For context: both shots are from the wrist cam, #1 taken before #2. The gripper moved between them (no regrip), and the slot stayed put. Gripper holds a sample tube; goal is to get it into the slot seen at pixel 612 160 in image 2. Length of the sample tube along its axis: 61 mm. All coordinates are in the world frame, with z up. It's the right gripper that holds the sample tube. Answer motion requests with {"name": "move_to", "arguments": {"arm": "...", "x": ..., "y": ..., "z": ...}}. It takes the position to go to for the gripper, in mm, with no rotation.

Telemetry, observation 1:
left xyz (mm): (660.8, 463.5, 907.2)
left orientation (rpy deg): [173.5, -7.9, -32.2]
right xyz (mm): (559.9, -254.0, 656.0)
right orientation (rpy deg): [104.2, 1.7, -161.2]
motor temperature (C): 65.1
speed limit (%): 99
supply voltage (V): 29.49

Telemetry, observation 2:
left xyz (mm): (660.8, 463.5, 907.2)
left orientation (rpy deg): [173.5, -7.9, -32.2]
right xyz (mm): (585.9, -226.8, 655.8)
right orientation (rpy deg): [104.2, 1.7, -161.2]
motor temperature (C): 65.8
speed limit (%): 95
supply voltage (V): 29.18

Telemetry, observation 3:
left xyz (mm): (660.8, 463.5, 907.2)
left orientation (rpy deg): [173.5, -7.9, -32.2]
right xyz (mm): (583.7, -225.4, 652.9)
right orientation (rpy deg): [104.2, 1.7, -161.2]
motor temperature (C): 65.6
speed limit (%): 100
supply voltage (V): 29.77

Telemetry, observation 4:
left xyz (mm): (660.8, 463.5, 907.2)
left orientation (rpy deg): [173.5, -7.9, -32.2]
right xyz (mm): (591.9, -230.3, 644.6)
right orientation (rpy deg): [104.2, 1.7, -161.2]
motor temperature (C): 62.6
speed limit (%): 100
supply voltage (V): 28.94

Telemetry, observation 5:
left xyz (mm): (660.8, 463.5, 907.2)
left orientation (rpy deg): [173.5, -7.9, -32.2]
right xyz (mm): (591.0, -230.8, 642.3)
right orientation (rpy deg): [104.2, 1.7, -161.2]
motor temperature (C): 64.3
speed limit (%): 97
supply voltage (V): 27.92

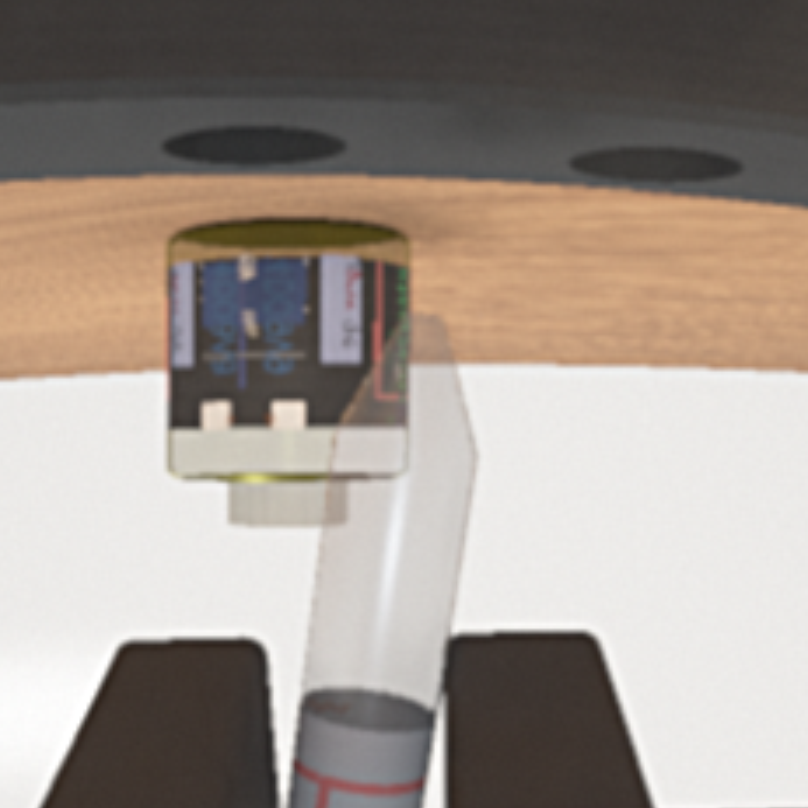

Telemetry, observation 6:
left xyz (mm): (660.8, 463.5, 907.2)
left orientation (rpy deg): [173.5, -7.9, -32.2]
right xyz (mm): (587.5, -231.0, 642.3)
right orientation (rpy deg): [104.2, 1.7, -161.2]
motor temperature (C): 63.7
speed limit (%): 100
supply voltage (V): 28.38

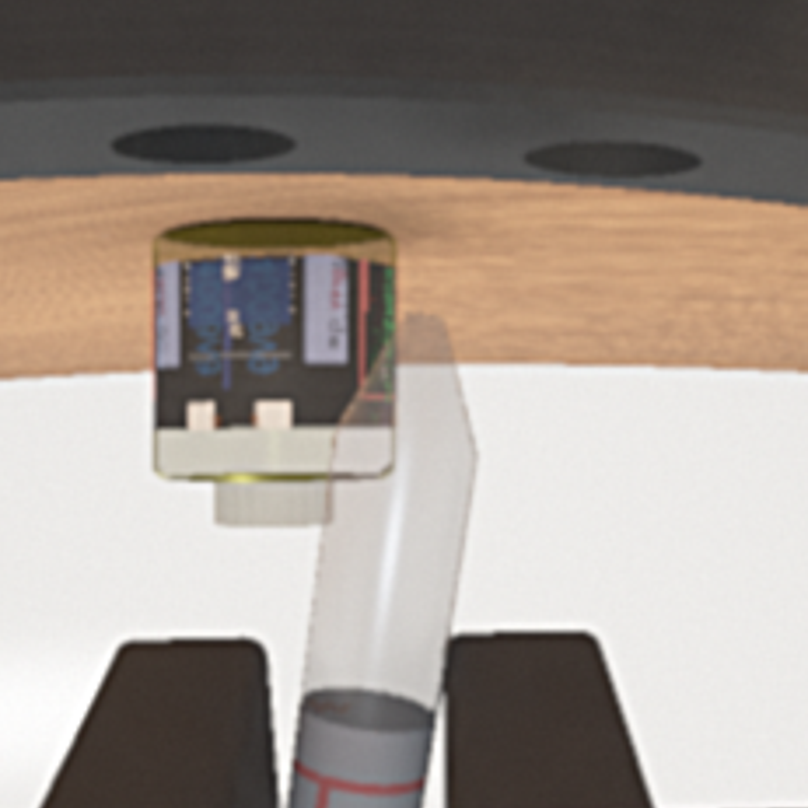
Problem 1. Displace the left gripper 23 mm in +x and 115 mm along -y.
{"name": "move_to", "arguments": {"arm": "left", "x": 683.8, "y": 348.5, "z": 907.2}}

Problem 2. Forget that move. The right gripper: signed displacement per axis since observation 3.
(3.8, -5.6, -10.6)

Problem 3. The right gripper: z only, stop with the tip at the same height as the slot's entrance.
{"name": "move_to", "arguments": {"arm": "right", "x": 587.5, "y": -231.0, "z": 630.5}}
